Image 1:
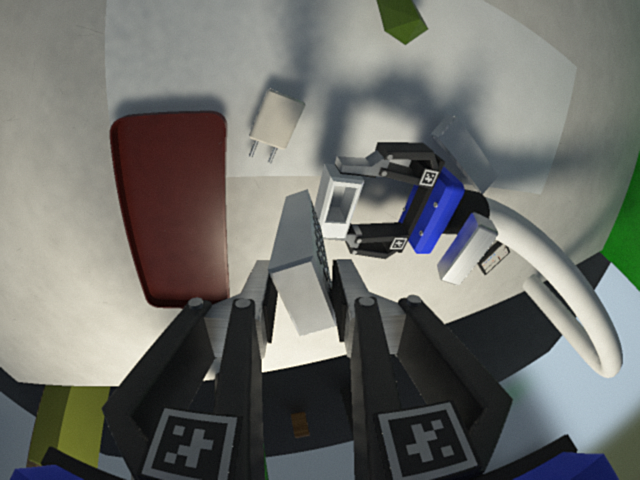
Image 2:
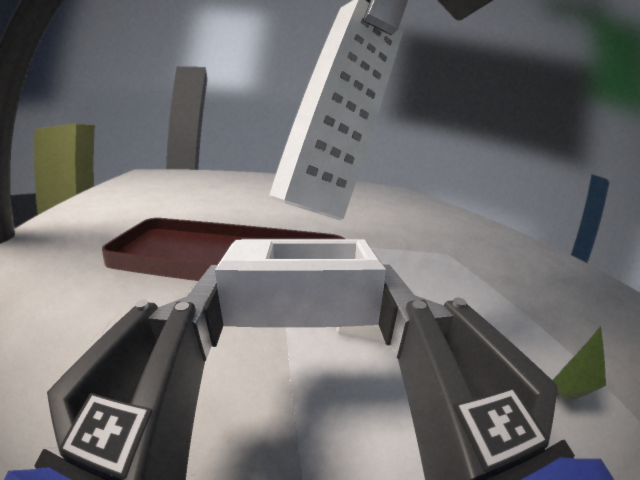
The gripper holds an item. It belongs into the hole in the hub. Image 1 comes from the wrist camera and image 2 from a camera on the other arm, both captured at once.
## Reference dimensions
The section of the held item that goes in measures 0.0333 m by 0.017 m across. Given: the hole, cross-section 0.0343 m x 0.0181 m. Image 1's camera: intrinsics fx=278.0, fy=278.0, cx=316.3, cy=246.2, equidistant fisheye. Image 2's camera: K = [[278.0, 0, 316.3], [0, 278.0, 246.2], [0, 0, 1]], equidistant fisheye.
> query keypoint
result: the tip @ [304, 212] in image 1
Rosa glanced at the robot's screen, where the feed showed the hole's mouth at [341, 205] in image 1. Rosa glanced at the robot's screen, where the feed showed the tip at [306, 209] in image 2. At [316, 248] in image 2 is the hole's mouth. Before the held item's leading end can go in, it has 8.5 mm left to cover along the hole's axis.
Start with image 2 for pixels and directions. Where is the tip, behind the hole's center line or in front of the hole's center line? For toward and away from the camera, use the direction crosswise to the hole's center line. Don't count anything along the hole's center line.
Behind
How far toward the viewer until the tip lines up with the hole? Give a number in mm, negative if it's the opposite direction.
30.7
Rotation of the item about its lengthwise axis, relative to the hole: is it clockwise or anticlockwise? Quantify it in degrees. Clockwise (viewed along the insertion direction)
Anticlockwise, 27°
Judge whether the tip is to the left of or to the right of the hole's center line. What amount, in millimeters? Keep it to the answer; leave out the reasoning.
Left, 4.5 mm
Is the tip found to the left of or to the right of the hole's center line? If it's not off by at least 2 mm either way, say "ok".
Left
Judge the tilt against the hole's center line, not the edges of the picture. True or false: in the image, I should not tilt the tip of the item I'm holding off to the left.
True
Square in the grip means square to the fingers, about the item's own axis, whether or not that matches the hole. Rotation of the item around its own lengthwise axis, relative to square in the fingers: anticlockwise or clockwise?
Anticlockwise
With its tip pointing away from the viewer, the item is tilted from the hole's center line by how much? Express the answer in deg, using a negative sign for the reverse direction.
-11
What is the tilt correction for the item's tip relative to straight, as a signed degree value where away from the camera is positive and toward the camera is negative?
+11°
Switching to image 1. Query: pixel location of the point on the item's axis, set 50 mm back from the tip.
[304, 236]
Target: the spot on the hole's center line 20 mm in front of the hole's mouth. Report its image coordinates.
[347, 220]
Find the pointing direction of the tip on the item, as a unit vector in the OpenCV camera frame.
[-0.05, -0.40, 0.92]
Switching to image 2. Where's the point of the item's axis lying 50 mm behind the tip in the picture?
[338, 113]
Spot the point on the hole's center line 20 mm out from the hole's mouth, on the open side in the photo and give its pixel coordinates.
[317, 196]
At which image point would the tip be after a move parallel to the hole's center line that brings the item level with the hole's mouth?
[306, 226]
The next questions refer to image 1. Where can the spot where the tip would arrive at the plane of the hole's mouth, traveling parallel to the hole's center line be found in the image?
[302, 206]
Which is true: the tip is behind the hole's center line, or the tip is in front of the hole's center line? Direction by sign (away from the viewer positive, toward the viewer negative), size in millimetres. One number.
-11.1
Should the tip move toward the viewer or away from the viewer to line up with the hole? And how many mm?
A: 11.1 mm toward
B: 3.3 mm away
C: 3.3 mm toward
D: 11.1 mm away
D
